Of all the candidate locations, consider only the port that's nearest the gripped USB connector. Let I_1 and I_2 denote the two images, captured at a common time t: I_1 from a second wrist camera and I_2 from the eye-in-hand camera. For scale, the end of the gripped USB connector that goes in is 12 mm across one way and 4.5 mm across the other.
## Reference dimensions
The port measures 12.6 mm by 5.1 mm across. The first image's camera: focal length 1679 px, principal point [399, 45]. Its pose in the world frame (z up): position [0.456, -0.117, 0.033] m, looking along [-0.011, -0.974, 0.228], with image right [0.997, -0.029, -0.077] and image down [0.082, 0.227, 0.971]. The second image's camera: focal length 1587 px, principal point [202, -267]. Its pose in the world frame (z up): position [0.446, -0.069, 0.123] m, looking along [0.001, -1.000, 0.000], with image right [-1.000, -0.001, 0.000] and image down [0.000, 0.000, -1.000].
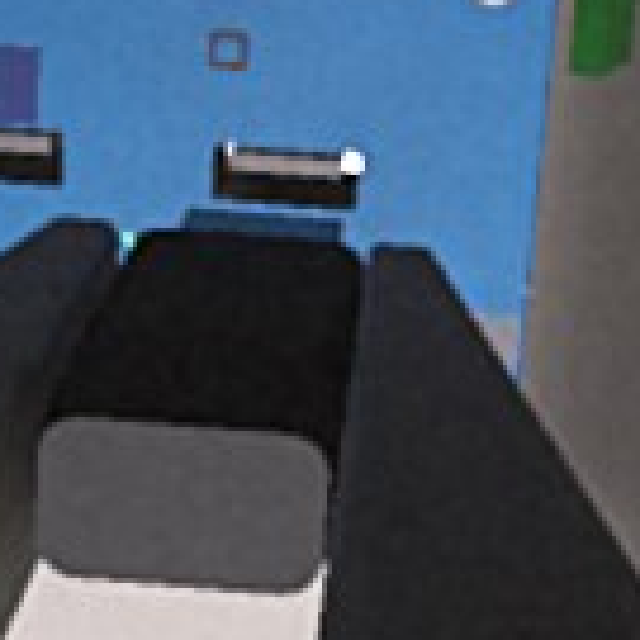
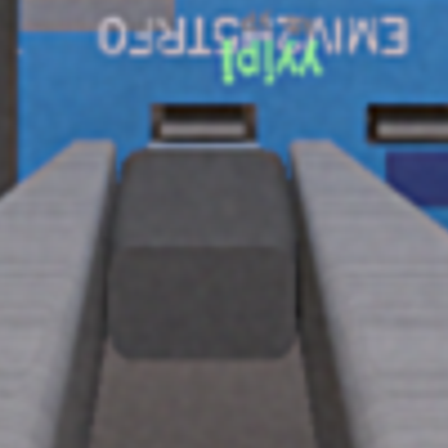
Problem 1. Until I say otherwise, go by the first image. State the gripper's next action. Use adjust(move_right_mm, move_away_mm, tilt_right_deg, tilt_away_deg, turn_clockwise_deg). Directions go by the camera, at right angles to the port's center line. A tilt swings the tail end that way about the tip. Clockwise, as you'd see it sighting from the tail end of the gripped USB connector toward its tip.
adjust(0.1, 0.2, 0, 0, 0)
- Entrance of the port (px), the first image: [284, 178]
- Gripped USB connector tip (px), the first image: [264, 240]
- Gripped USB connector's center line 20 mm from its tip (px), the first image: [231, 345]
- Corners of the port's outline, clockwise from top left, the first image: [212, 143], [360, 155], [356, 212], [209, 200]
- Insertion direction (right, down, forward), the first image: [0.03, -0.23, 0.97]
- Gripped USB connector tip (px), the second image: [203, 164]
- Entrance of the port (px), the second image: [203, 124]
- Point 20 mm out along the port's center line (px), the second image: [203, 172]
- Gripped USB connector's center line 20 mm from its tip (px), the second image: [202, 222]
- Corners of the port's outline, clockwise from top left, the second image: [149, 102], [257, 102], [257, 146], [149, 146]
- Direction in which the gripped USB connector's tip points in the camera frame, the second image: [0.00, 0.00, 1.00]
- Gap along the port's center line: 16.2 mm
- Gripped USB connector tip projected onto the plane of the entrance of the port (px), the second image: [203, 126]
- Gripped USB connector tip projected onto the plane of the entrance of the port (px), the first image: [285, 175]
